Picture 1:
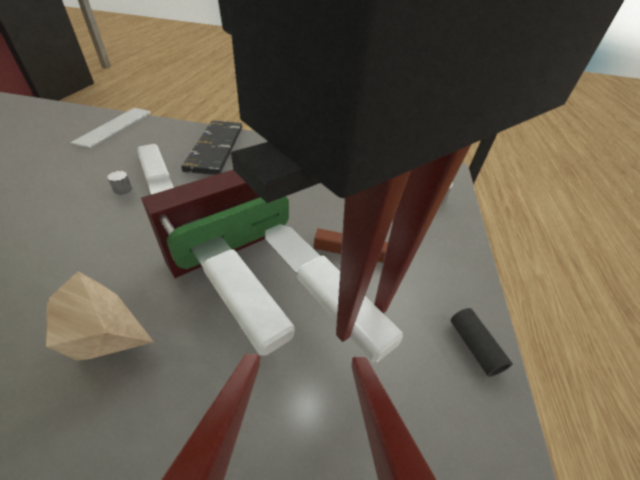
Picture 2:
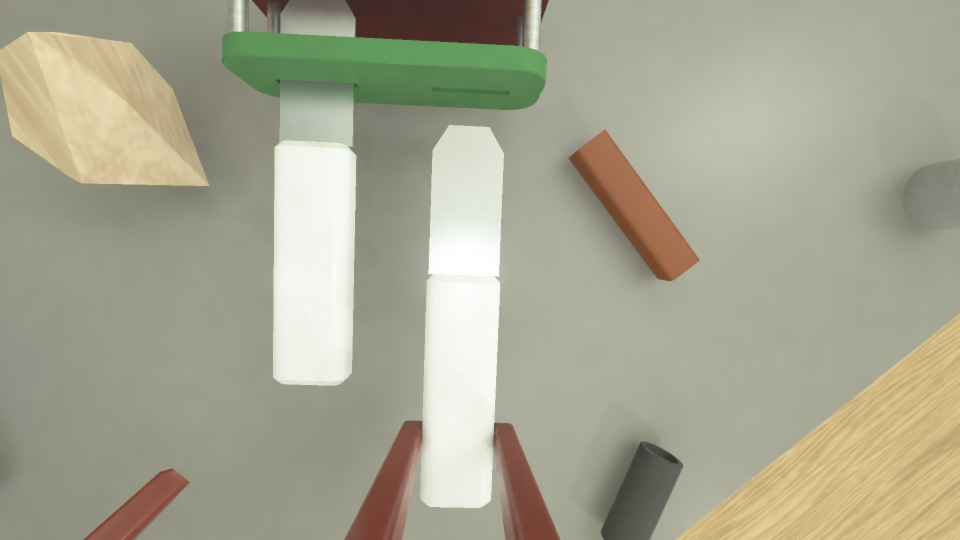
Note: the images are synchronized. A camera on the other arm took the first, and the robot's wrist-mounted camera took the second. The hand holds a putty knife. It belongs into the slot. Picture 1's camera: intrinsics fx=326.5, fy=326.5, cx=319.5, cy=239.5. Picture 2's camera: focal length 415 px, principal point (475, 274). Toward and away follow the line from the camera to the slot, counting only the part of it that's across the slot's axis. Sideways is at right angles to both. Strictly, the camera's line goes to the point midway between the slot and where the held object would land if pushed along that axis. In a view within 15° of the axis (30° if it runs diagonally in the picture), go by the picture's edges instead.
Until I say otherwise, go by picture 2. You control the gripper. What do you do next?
It's lined up and straight, so push it straight in.
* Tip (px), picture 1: (272, 227)
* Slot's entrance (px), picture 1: (265, 219)
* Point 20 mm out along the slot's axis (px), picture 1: (279, 234)
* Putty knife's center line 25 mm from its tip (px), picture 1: (291, 247)
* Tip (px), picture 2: (469, 126)
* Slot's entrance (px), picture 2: (470, 91)
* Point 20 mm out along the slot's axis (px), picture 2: (468, 156)
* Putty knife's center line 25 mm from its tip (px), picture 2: (466, 207)
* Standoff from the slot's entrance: 10.6 mm
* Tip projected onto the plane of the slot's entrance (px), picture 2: (470, 91)
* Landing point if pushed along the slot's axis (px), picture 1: (265, 219)
